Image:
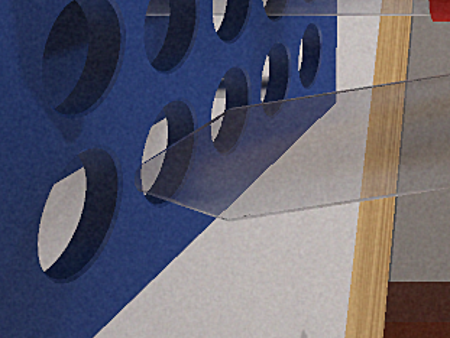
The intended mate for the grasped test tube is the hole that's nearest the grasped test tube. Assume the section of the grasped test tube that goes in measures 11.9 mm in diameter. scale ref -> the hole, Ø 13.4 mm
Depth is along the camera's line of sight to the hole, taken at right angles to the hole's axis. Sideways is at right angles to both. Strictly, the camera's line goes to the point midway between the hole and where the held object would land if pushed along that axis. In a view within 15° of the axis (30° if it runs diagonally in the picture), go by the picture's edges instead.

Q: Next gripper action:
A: Tilt the grasped test tube's tail end 8 degrees down in the image and 6 degrees away from the camera, pivoting on its tip. Move the grasped test tube 4 mm down in the image and 3 mm away from the camera. Then guide it straight in.
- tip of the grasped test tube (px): (143, 177)
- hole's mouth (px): (84, 211)
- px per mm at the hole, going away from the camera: 5.4
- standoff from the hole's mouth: 7 mm
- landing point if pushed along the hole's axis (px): (79, 177)
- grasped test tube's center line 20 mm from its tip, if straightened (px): (319, 177)
